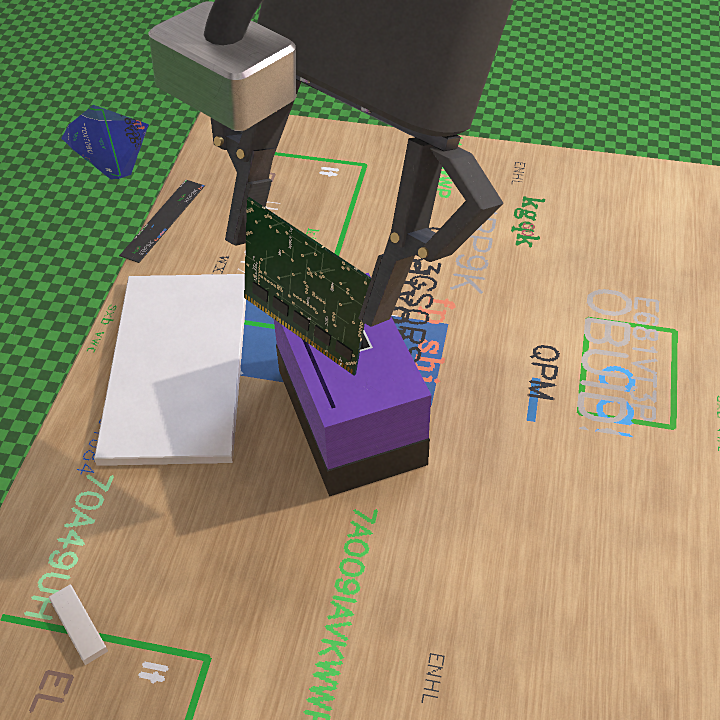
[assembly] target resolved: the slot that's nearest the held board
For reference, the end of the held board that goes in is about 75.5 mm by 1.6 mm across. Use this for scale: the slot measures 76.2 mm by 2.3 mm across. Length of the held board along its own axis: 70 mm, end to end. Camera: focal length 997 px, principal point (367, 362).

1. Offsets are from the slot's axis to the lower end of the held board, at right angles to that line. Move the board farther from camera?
Yes

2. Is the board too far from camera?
No

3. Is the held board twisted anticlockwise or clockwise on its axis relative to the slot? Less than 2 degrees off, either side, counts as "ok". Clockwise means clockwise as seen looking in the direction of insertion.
Anticlockwise

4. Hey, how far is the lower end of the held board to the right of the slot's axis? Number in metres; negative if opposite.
-0.005

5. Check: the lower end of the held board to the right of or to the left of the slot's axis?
Left

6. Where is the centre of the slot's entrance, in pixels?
(310, 354)

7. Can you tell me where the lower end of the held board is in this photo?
(298, 335)

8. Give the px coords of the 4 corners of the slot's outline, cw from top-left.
(288, 307), (292, 306), (335, 405), (331, 407)

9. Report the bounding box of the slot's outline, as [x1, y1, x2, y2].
[288, 306, 335, 407]

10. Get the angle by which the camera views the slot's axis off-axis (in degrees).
40

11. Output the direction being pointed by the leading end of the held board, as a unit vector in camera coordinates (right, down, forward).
[-0.12, 0.63, 0.77]

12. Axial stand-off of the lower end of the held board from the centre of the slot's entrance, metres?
0.023 m

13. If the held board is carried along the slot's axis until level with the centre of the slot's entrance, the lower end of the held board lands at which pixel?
(301, 363)
